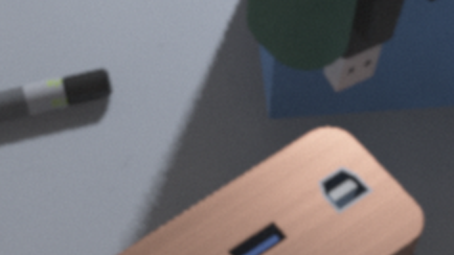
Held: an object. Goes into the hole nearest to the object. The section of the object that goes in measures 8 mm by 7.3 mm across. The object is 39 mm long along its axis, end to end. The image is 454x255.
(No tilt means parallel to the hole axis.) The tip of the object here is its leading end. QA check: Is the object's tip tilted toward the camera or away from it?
The tip is tilted 5° away from the camera.

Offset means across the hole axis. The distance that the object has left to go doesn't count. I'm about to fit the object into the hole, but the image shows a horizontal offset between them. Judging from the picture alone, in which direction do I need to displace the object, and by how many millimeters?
Right, 4.4 mm.

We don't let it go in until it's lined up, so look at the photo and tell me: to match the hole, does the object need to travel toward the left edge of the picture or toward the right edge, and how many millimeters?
Toward the right edge, 4.4 mm

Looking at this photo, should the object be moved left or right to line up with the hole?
It should be moved right.

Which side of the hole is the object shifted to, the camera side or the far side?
The far side, 4.1 mm.

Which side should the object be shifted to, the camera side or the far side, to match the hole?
The camera side, 4.1 mm.

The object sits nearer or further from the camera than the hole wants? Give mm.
Further, 4.1 mm.

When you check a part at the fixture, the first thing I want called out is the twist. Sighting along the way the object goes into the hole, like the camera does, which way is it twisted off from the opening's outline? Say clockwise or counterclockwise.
clockwise
